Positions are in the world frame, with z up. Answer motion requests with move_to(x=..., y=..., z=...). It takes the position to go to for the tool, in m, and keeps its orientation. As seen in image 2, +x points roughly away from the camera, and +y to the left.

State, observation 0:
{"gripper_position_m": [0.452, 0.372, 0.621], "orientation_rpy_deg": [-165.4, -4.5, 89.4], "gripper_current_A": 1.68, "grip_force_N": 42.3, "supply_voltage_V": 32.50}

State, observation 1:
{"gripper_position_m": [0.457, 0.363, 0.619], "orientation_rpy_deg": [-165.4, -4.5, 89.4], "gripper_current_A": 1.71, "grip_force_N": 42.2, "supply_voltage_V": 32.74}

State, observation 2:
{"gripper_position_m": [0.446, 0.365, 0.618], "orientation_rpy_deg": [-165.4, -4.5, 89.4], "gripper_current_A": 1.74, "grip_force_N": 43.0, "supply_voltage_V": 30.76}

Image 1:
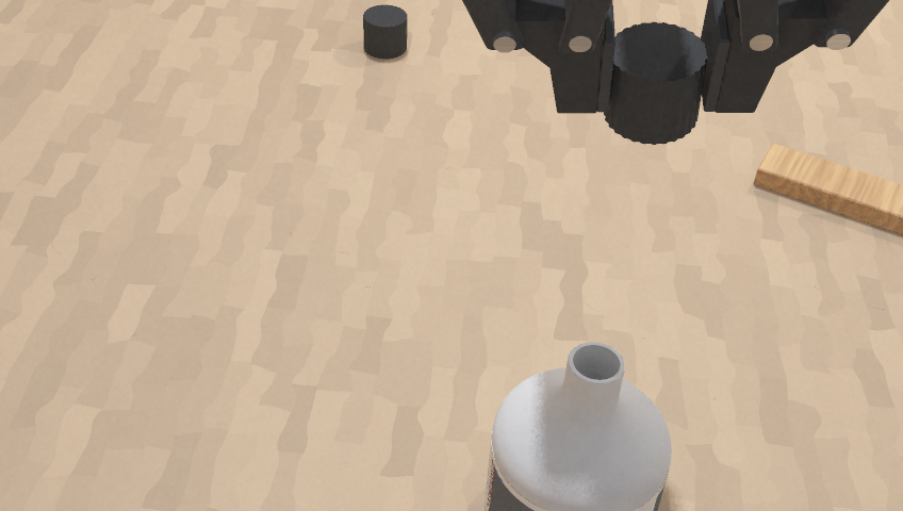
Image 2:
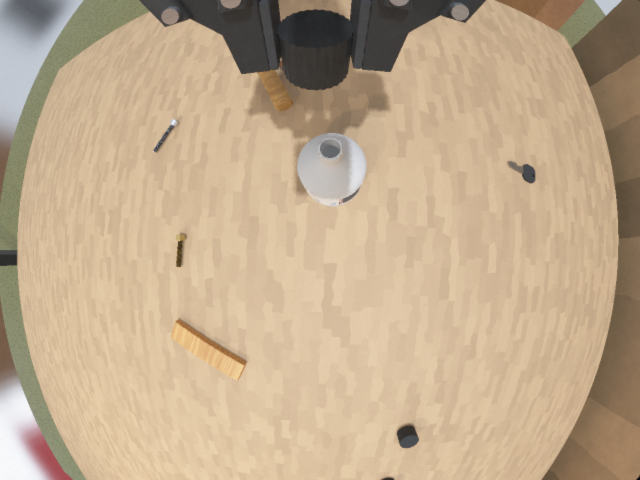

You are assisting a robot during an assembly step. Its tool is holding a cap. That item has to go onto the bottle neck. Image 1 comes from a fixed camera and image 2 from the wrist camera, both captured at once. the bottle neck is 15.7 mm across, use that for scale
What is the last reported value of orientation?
[-165.4, -4.5, 89.4]
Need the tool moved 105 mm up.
move_to(x=0.446, y=0.365, z=0.723)
